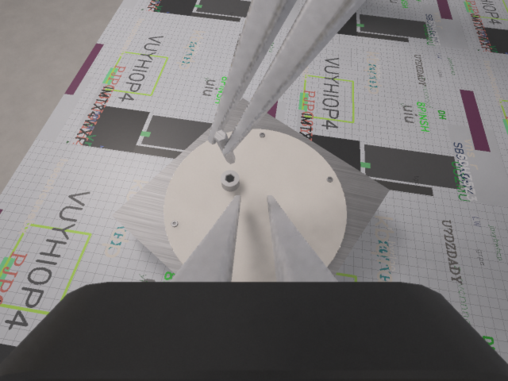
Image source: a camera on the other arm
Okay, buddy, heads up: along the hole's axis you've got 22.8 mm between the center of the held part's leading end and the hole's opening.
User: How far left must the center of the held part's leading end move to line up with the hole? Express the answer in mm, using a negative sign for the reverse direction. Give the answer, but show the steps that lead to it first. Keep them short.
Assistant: Tip at (231, 159), hole at (229, 178)
Gap along the axis ≈ 22.8 mm
Pushed straight in, it lands at (232, 175)
Its miss has a component of 3.0 px right
Scale that way ≈ 1.27 px/mm
Offset = 3.0 / 1.27 = 2.4 mm
=> 2.4

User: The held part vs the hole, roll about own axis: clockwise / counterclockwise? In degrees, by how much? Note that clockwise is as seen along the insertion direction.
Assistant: Unclear from this view: probably between 10° clockwise and 21° counterclockwise. I'd look again from closer, or from another side.

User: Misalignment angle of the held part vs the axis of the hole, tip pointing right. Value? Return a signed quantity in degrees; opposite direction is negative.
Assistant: 5

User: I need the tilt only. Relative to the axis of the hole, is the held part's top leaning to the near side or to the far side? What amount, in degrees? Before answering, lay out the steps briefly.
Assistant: If it were straight, the held part would be seen about 33° from end-on
It's seen about 16° from end-on
Its top leans 33 - 16 = 17° to the near side, so its tip points to the far side
=> near side, 17°

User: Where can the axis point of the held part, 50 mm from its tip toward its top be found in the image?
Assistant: (220, 136)

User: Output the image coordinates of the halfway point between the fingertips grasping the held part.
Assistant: (218, 147)

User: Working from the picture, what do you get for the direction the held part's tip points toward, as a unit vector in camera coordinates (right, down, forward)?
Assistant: [0.03, 0.14, 0.99]

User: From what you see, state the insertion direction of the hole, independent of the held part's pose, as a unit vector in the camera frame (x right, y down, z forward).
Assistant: [-0.02, 0.44, 0.90]
